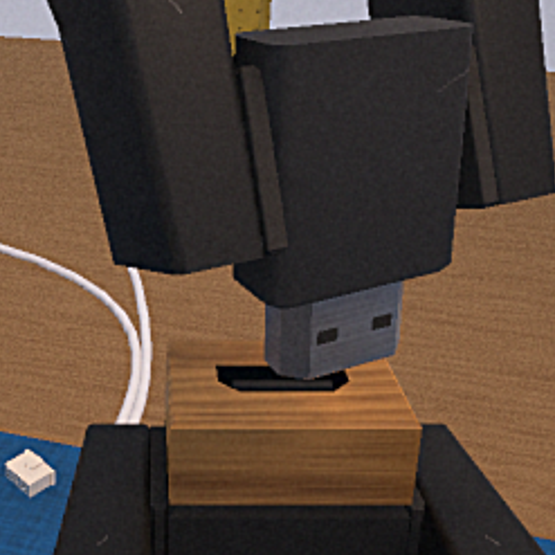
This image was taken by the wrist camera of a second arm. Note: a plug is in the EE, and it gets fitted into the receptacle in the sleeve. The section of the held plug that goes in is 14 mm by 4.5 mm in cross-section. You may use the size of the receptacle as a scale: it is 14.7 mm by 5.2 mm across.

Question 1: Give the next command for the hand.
Turn the plug 23 deg clockwise, as seen from its tail end. Shift the plug 5 mm left and 8 mm farther from the camera. Then guide it straight in.
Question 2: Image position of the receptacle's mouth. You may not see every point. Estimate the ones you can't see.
(282, 378)
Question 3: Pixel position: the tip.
(338, 357)
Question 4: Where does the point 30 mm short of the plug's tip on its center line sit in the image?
(354, 51)
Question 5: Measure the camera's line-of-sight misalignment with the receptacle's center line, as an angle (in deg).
56 deg
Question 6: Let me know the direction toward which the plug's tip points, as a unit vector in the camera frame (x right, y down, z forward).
[0.03, 0.96, 0.29]
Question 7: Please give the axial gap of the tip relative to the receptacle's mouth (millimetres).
9 mm
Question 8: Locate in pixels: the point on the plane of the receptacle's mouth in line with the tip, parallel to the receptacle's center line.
(331, 433)
